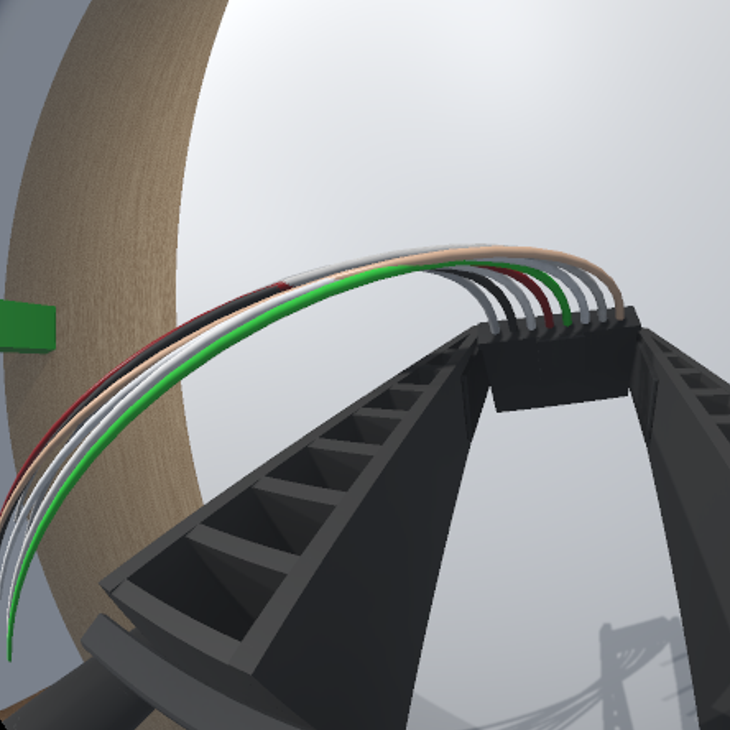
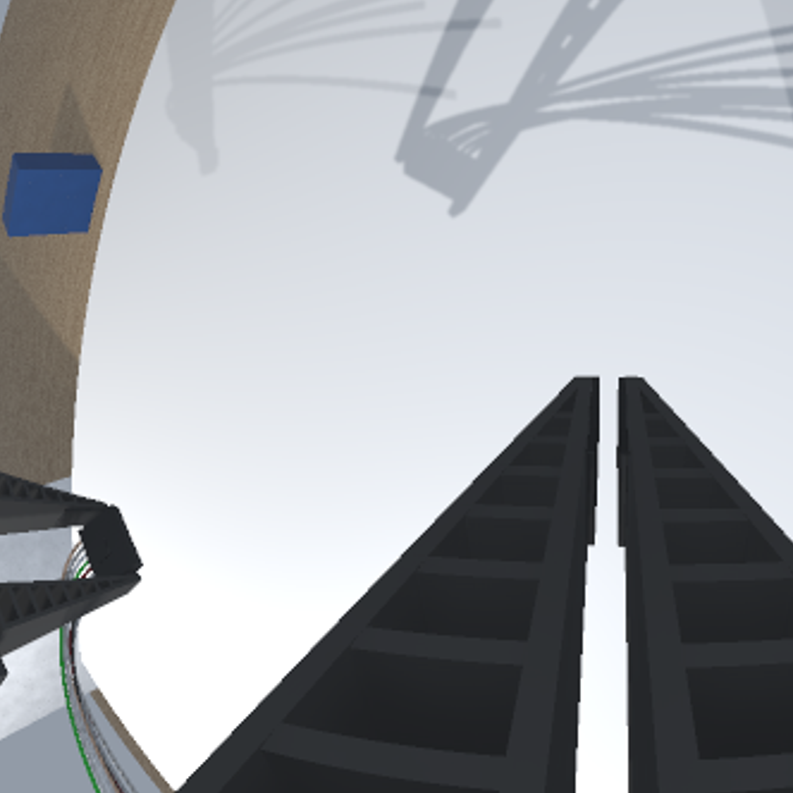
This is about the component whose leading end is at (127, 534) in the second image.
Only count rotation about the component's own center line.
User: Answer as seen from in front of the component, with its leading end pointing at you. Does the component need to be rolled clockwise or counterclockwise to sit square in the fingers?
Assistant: Counterclockwise

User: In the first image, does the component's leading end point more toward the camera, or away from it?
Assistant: Away

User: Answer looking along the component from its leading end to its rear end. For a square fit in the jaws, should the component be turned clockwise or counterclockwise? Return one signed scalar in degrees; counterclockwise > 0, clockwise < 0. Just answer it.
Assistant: 9
